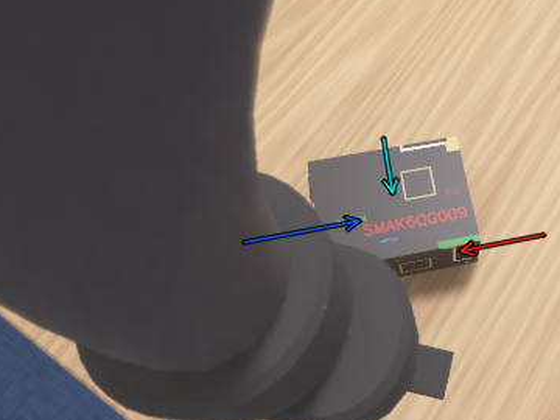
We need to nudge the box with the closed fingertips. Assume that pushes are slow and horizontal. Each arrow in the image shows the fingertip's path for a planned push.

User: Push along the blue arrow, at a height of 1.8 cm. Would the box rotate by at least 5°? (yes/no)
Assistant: no
